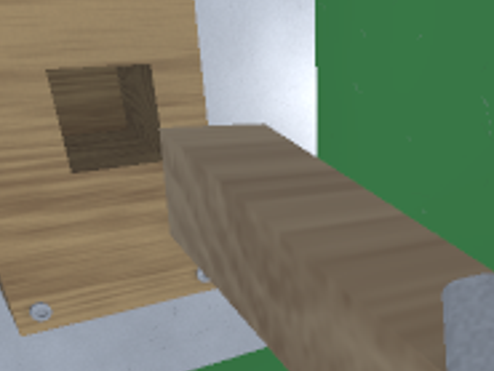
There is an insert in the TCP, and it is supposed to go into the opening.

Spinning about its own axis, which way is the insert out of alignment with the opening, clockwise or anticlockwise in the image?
It's out clockwise.
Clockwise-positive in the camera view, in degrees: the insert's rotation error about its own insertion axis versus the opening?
3°
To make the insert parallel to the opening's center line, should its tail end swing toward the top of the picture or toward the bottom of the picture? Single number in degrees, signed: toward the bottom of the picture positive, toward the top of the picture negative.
-1
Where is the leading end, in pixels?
(216, 179)
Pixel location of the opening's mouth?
(110, 119)
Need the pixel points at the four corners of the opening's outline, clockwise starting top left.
(45, 69), (150, 63), (165, 161), (71, 173)
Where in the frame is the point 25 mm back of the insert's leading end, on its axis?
(281, 235)
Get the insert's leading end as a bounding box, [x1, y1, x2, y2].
[159, 123, 264, 234]
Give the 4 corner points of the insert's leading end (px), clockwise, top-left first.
(159, 128), (264, 123), (264, 222), (170, 234)
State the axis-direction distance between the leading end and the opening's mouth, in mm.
44 mm
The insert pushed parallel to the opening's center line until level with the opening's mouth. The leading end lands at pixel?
(134, 115)
